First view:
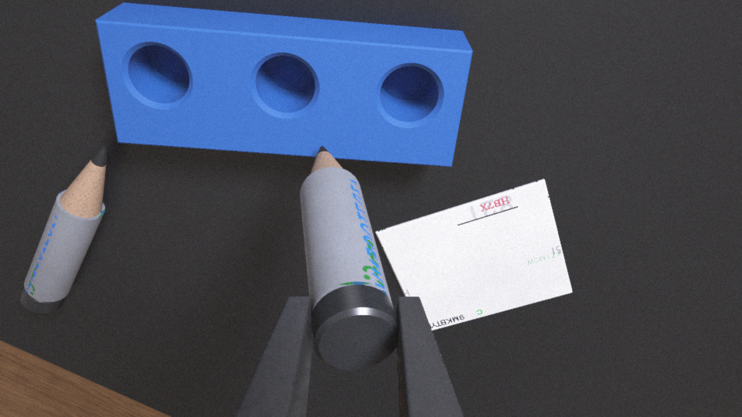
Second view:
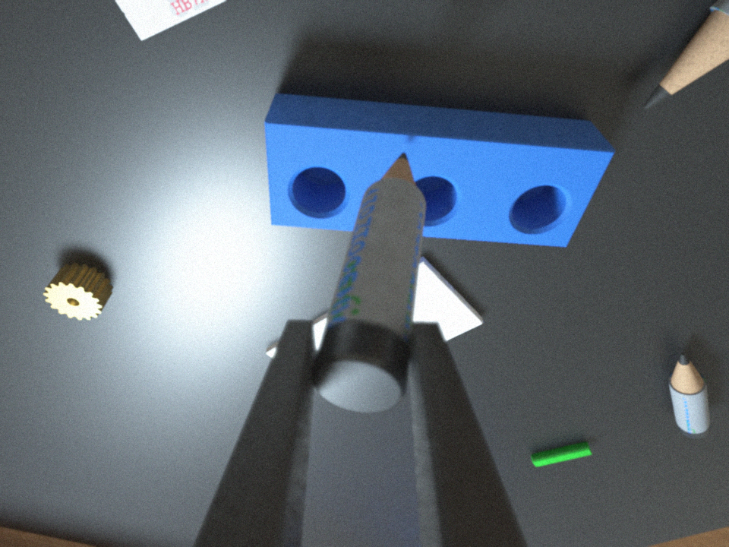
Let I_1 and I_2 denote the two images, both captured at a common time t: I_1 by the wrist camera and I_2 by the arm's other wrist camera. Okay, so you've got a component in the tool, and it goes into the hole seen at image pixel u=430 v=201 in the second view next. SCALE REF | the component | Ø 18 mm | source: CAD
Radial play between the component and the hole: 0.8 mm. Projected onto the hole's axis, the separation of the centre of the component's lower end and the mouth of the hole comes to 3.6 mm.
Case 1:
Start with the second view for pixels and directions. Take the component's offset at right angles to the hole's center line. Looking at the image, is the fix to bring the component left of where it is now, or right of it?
The fix is to bring it right.
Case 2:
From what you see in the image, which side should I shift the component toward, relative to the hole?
The right
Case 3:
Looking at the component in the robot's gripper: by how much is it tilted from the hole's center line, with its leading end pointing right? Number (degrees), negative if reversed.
9
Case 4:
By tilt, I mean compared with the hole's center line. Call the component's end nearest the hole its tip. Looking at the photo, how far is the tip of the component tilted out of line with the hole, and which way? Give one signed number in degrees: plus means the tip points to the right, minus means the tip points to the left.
9°
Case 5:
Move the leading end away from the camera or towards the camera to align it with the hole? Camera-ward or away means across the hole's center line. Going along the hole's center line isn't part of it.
Away
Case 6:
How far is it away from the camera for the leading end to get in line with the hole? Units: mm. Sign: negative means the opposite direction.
22.6
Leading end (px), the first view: (322, 148)
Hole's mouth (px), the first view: (284, 86)
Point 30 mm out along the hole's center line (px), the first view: (270, 125)
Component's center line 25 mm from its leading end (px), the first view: (329, 185)
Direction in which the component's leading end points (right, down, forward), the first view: [-0.15, -0.54, 0.83]
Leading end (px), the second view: (403, 154)
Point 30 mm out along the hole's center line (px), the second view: (440, 254)
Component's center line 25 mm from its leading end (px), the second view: (395, 196)
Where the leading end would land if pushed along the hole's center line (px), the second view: (403, 149)
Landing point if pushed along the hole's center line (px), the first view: (323, 143)
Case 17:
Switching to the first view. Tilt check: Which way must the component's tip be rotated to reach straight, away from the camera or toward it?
The tip must be rotated 3° toward the camera.
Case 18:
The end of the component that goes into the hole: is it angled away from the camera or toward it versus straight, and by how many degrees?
Away from the camera, 3°
